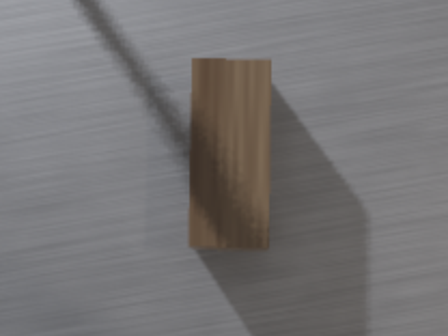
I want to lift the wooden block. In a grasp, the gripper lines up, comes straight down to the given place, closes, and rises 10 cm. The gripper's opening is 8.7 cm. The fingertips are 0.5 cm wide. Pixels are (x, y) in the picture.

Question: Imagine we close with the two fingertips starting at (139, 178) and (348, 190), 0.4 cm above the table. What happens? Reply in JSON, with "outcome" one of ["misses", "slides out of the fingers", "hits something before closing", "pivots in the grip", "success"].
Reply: {"outcome": "success"}
